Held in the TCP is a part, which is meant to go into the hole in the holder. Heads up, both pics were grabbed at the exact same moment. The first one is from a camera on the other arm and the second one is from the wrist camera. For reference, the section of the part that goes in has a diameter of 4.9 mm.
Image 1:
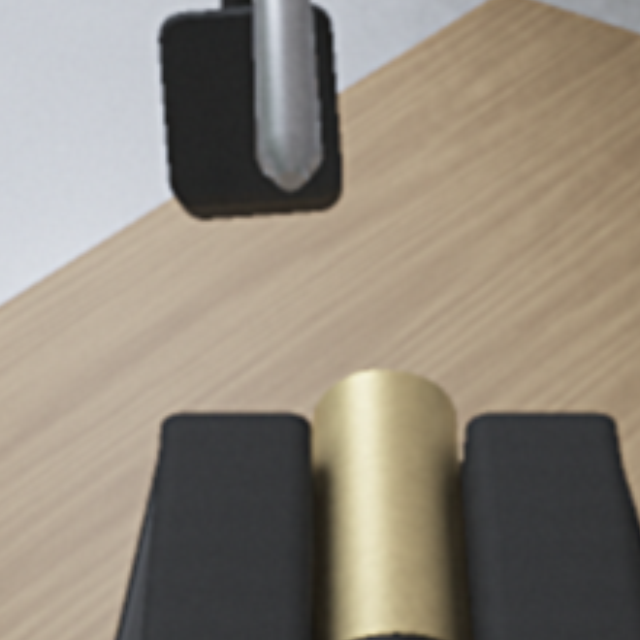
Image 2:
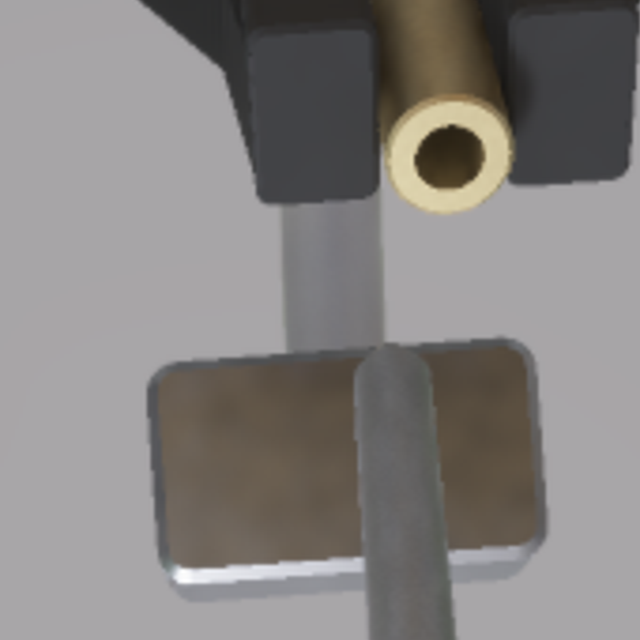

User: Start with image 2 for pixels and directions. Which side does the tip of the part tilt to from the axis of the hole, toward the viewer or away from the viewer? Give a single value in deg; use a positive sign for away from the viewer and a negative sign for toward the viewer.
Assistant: 0

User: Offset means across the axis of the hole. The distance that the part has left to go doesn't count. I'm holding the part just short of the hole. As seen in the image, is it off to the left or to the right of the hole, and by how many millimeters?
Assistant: To the left, 6 mm

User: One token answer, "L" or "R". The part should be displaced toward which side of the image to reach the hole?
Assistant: R

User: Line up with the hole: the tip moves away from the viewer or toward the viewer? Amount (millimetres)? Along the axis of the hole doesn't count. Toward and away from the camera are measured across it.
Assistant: 2 mm away

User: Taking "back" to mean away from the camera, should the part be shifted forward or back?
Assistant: back

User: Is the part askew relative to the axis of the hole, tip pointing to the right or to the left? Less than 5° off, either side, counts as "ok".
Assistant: ok

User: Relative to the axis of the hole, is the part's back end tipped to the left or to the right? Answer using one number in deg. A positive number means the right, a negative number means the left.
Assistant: -2
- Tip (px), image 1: (290, 180)
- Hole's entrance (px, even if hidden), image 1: (384, 416)
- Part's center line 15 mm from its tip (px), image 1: (285, 62)
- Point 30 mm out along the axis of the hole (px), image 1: (374, 134)
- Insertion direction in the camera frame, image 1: [0.00, 0.72, -0.69]
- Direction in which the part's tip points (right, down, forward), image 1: [0.04, 0.73, -0.68]
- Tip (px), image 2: (390, 354)
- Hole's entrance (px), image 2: (449, 158)
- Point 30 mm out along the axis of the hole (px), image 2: (500, 399)
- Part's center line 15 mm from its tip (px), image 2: (401, 501)
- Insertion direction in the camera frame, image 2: [-0.05, -0.72, 0.69]
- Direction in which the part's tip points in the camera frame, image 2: [-0.01, -0.73, 0.68]
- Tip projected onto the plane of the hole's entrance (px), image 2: (360, 157)
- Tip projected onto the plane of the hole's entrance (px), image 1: (285, 422)

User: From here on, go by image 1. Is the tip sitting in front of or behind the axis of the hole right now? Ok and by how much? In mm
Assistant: 0 mm

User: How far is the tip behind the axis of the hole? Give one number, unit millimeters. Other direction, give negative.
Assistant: 0
